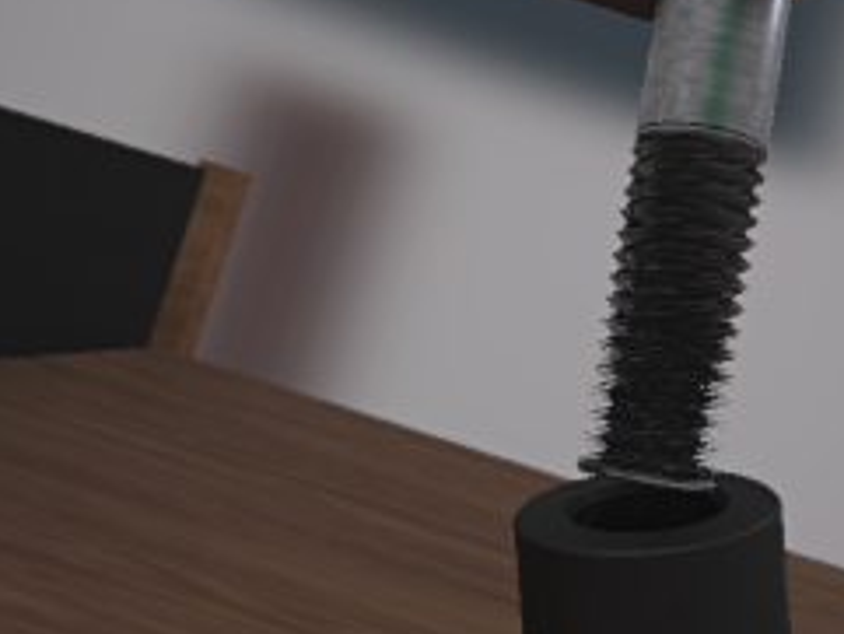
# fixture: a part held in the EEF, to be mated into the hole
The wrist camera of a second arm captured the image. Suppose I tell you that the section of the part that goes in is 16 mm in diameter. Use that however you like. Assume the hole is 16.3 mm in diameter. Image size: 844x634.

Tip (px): (644, 482)
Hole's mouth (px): (646, 504)
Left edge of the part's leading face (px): (580, 470)
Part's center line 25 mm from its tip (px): (681, 260)
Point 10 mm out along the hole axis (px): (639, 413)
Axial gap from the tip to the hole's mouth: 2.5 mm
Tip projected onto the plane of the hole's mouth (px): (646, 504)
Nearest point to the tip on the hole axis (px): (644, 481)
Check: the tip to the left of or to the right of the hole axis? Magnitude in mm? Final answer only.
0.0 mm
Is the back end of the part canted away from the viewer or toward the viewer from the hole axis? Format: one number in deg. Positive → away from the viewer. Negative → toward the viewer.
12.9
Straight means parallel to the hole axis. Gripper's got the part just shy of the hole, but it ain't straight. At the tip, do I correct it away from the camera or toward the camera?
Away
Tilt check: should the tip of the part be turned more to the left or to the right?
right
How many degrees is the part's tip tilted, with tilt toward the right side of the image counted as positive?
-14.1°
